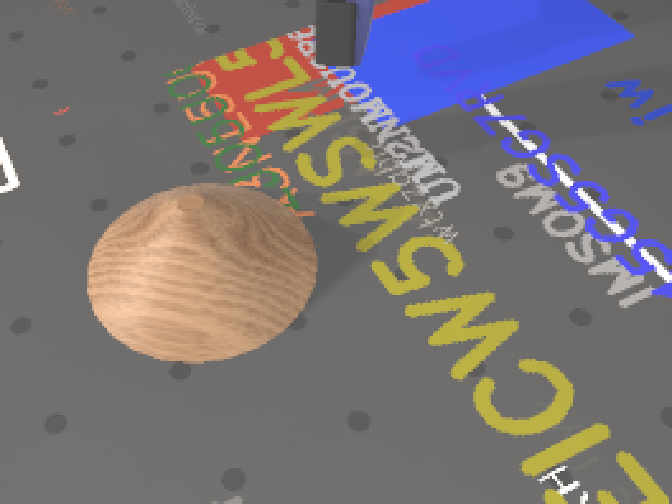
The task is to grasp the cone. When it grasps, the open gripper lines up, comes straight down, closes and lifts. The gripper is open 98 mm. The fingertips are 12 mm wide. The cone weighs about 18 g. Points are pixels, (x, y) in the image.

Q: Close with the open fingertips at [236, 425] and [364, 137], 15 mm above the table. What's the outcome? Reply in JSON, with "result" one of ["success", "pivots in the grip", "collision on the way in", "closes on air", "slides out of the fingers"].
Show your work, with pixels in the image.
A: Way in: clear.
Between the pads: nothing. They close 10 mm short of it.
Answer: {"result": "closes on air"}
